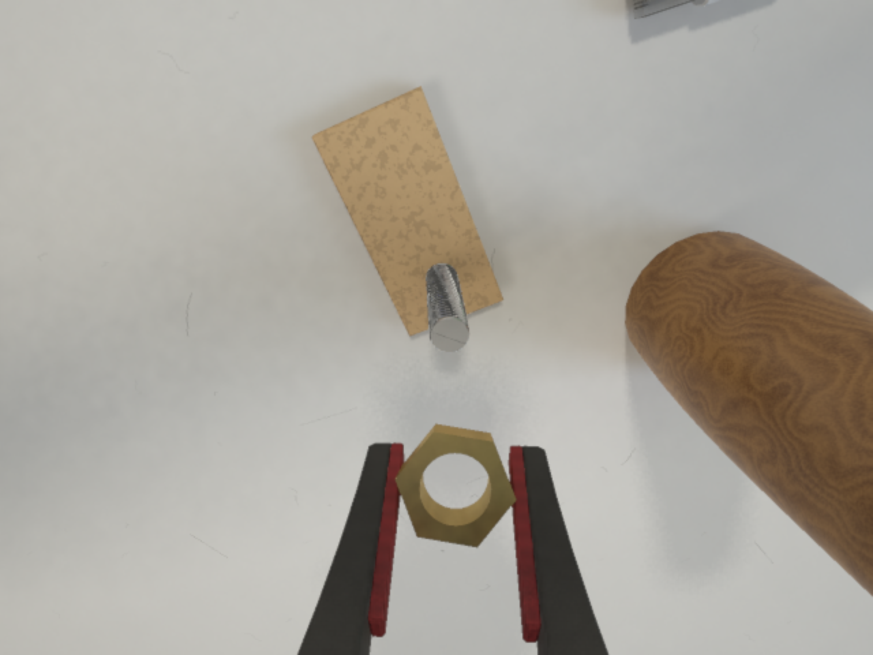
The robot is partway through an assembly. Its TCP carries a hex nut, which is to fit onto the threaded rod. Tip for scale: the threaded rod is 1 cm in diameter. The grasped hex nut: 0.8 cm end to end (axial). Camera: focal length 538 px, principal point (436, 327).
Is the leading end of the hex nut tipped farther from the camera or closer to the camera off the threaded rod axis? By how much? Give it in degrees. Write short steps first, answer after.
If it were straight, the hex nut would be seen about 42° from end-on
It's seen about 14° from end-on
Its tail end leans 42 - 14 = 28° closer to the camera, so its leading end points farther from the camera
So: Farther, 28 degrees
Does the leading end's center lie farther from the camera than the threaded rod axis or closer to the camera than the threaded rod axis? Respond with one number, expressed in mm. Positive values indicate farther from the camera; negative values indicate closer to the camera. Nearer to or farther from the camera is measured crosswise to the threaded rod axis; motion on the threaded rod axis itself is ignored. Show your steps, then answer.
Leading end at (455, 475), threaded rod at (449, 335)
Gap along the axis ≈ 45.3 mm
Pushed straight on, it lands at (442, 345)
Its miss has a component of 9.1 px farther from the camera
Scale that way ≈ 3.67 px/mm
Offset = 9.1 / 3.67 = 2.5 mm
So: 2.5
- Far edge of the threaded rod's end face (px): (451, 352)
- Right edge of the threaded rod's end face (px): (469, 333)
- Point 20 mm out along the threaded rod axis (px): (455, 380)
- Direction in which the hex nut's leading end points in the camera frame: [0.04, 0.03, 1.00]
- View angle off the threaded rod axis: 28 degrees
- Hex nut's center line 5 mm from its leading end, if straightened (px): (457, 497)
